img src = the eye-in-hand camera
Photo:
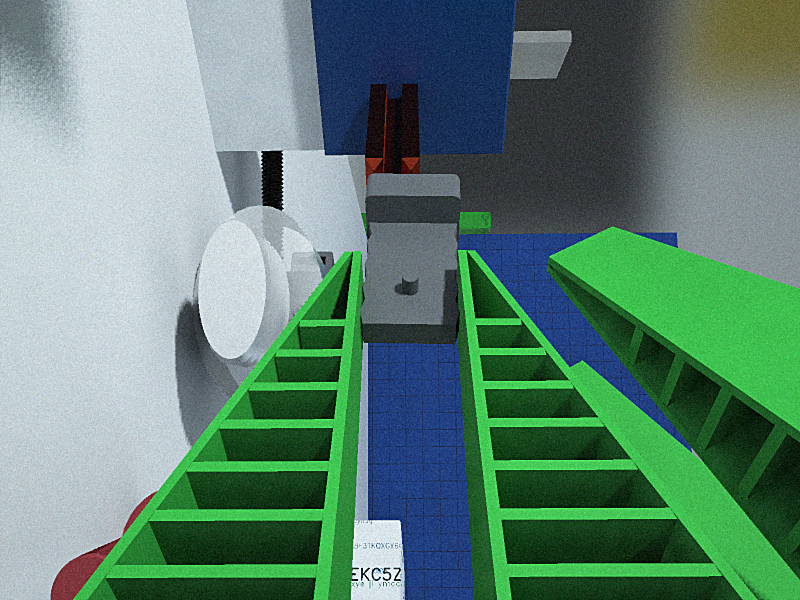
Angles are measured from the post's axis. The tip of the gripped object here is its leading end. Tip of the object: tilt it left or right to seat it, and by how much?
Left by 2°
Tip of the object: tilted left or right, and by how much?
Right by 2°
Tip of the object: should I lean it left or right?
Left.
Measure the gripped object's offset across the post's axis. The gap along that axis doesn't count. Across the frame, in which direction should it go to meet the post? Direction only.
left
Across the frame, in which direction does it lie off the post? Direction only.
right
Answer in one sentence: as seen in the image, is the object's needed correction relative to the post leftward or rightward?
Its needed correction is leftward.
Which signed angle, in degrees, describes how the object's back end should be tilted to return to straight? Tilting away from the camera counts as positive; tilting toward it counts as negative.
-2°
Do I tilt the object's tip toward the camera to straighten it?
No.
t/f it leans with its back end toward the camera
false
